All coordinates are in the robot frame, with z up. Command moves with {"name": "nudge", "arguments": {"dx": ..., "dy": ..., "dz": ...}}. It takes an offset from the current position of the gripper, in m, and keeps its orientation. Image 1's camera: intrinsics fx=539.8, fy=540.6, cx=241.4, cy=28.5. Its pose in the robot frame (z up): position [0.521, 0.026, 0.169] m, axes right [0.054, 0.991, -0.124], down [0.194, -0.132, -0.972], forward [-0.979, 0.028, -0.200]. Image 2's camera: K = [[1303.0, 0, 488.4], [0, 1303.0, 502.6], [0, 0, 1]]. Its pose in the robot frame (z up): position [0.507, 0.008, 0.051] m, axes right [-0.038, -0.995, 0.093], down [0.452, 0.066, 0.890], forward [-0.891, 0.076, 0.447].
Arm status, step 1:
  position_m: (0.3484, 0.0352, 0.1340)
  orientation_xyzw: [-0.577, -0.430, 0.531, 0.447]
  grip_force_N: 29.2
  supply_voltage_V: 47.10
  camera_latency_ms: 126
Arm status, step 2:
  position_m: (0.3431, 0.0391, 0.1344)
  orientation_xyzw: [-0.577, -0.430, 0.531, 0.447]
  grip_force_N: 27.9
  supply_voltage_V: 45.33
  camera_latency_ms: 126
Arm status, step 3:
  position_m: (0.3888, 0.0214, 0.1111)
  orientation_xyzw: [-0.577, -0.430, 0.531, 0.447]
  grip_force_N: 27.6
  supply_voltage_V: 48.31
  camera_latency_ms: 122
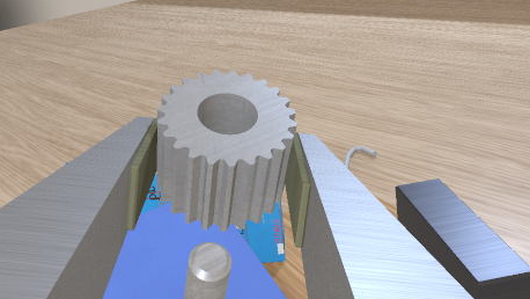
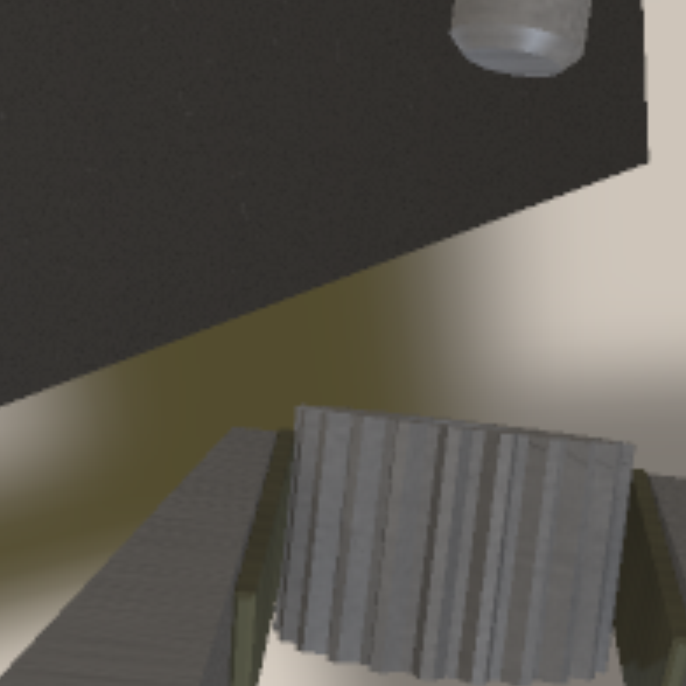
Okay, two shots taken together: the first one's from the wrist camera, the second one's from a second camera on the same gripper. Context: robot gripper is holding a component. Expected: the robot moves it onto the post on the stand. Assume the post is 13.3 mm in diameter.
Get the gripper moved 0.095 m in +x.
{"name": "nudge", "arguments": {"dx": 0.0950, "dy": 0.0000, "dz": 0.0000}}
